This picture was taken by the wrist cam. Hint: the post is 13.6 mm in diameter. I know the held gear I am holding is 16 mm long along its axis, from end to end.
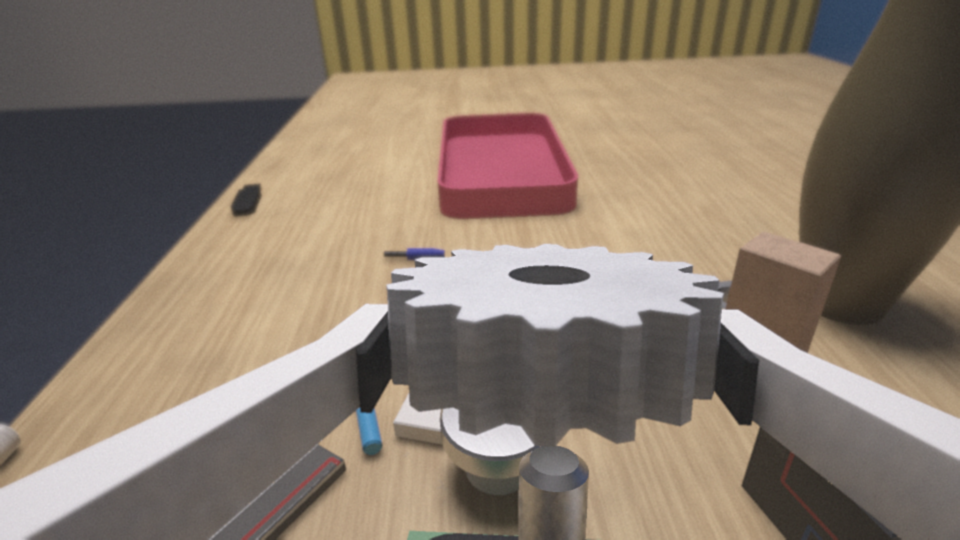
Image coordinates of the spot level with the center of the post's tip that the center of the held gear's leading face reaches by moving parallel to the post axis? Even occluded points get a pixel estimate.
(544, 463)
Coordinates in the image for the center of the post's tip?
(553, 459)
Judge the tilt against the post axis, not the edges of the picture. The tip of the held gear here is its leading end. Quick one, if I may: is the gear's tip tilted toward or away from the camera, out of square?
Toward
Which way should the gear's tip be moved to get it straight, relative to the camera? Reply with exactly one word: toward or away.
away
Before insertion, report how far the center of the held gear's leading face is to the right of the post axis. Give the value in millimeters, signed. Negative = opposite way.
-1.7
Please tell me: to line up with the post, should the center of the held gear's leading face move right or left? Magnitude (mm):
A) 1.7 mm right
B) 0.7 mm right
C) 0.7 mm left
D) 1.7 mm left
A
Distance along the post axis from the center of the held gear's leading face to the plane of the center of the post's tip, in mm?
21.3 mm
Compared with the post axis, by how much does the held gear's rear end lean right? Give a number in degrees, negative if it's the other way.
-0.2
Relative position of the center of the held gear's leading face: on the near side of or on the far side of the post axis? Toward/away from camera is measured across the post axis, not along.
Near side
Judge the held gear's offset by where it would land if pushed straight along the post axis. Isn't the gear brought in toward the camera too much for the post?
Yes
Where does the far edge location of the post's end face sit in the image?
(554, 445)
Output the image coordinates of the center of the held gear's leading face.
(547, 362)
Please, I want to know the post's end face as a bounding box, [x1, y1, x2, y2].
[529, 445, 578, 475]
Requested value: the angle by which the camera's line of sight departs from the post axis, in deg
54.3°
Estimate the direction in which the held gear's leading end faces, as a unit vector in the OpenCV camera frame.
[0.01, 0.97, 0.23]
